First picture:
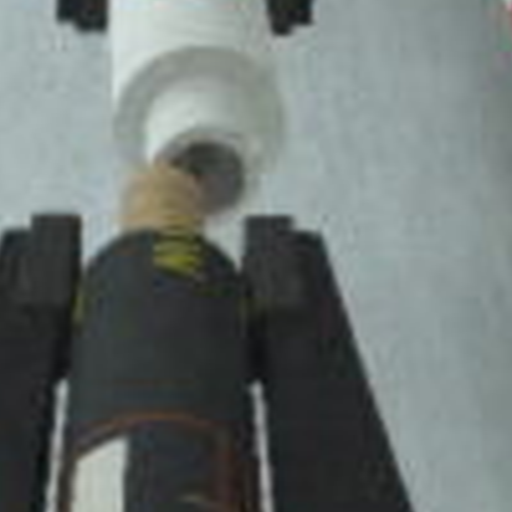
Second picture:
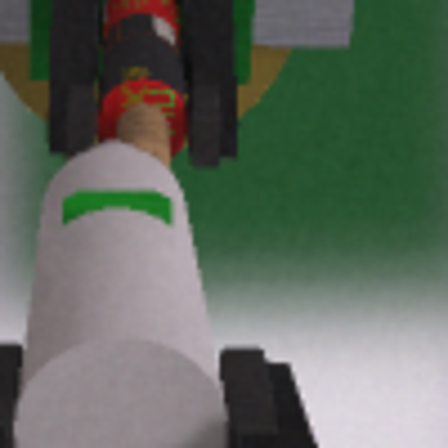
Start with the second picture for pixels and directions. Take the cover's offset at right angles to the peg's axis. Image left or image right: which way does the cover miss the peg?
Image left

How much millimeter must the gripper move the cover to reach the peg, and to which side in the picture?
4.9 mm to the right

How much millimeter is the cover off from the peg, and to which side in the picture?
4.9 mm to the left

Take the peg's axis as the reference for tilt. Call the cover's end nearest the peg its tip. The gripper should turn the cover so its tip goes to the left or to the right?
So the tip goes to the right.

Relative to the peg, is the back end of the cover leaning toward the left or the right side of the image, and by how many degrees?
Toward the right side, 1.6 degrees

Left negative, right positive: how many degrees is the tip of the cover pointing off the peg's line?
-1.6°
